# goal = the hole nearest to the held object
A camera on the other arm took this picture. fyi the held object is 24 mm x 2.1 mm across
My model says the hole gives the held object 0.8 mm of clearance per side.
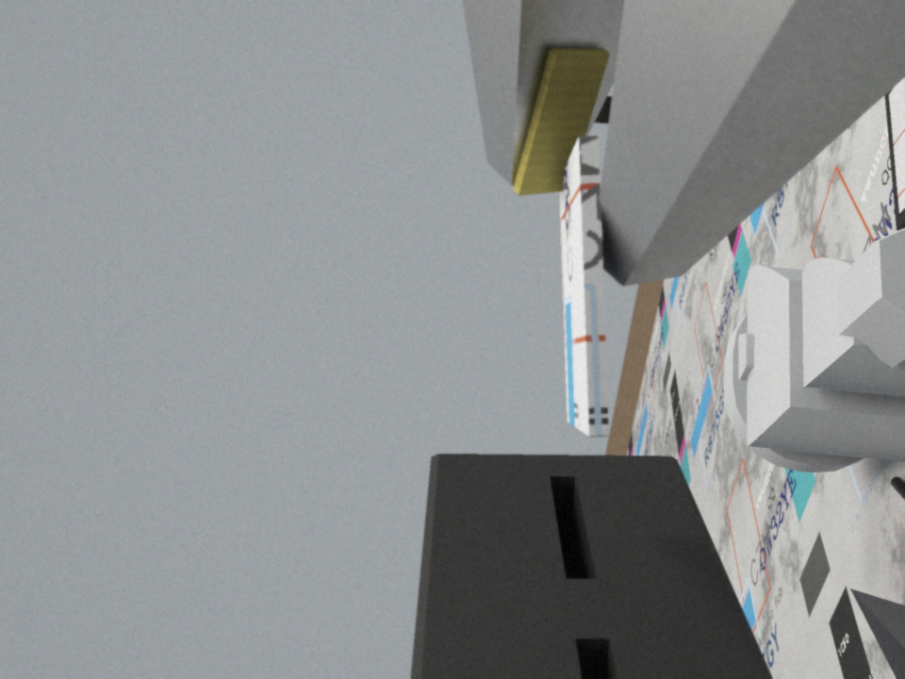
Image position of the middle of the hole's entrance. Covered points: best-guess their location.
(571,522)

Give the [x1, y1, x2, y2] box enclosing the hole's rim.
[549, 476, 596, 579]

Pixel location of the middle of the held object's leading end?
(586,429)

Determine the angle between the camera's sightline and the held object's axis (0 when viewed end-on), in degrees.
86

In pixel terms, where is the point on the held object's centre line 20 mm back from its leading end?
(580,260)

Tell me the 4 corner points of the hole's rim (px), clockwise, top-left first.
(549,476), (575,476), (596,579), (565,578)

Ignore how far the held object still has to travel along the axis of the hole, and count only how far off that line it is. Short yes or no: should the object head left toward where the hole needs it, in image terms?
Yes

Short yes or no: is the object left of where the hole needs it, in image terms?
No

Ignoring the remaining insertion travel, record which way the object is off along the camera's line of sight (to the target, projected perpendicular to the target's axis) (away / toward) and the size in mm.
Toward, 8 mm

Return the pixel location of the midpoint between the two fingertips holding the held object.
(576,222)

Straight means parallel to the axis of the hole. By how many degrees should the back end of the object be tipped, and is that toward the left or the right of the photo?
5°, toward the right.

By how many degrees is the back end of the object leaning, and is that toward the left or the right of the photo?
5°, toward the left.

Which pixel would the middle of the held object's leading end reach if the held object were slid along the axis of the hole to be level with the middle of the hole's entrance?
(579,557)

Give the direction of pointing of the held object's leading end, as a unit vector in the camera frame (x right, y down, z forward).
[0.03, 1.00, -0.03]

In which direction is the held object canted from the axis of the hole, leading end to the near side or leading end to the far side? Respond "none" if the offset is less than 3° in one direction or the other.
Near side

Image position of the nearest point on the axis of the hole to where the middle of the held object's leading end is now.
(577,401)

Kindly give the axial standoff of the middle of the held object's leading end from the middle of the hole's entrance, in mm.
18

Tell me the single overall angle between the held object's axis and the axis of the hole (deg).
22

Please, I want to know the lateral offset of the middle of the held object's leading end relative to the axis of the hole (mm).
8
